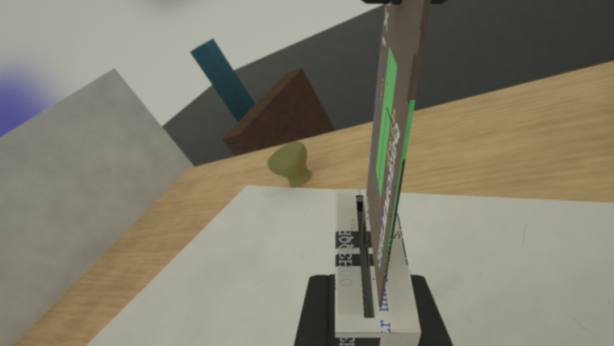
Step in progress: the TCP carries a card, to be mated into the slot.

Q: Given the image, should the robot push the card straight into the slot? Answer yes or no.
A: No. Tilt the card's tail end 2° towards the camera, pivoting on its leading end. Shift the card 2.9 mm left. Then guide it straight in.
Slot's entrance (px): (363, 246)
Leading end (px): (372, 241)
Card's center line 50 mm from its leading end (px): (389, 101)
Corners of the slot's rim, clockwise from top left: (355, 195), (363, 195), (374, 318), (364, 318)
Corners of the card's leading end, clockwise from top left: (366, 196), (368, 196), (381, 303), (378, 303)
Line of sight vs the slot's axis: 44°
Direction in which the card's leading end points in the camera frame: [-0.03, 0.80, 0.60]
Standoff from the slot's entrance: 2.4 mm
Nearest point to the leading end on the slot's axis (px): (364, 241)
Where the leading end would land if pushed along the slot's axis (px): (372, 246)
